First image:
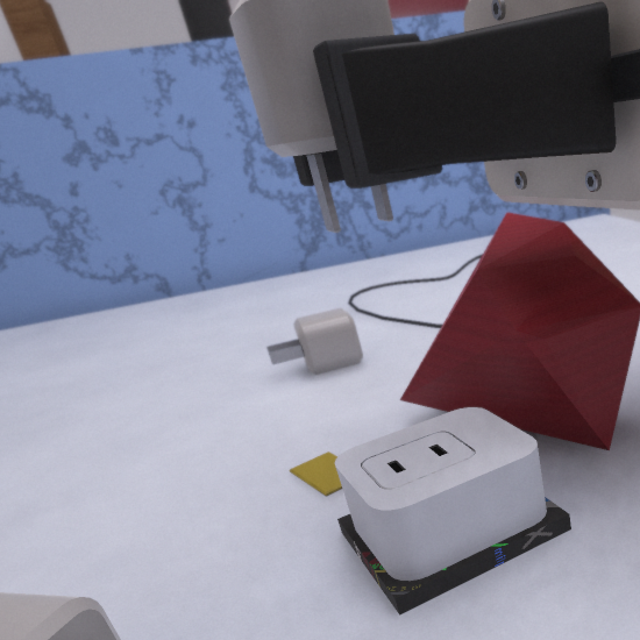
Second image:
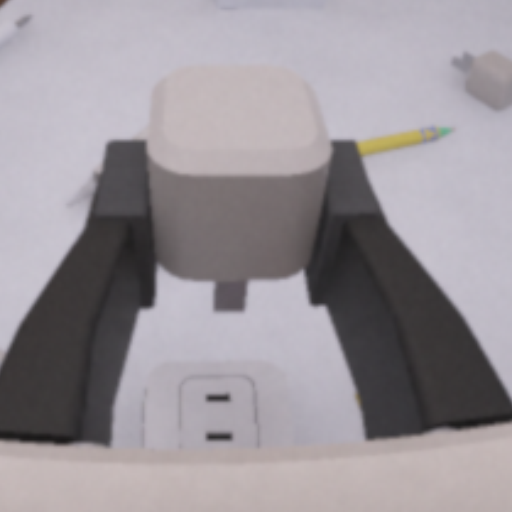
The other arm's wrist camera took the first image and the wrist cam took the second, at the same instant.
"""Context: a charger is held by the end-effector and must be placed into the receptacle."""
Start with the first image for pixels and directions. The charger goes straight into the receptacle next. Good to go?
Yes. It's lined up and straight, so push it straight in.

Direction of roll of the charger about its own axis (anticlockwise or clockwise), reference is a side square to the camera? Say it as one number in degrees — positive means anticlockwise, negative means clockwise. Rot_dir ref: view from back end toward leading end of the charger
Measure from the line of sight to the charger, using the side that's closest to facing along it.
18
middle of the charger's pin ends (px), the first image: (360, 226)
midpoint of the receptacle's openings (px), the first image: (417, 458)
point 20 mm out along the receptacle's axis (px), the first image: (401, 391)
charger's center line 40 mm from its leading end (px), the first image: (310, 20)
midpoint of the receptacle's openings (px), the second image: (218, 417)
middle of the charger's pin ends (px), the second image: (227, 285)
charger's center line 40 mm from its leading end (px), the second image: (236, 127)
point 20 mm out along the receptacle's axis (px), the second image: (221, 384)
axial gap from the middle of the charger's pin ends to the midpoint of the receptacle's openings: 62 mm
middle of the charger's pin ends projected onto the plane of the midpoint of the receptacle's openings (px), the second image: (218, 416)
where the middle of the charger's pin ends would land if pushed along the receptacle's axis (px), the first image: (417, 458)
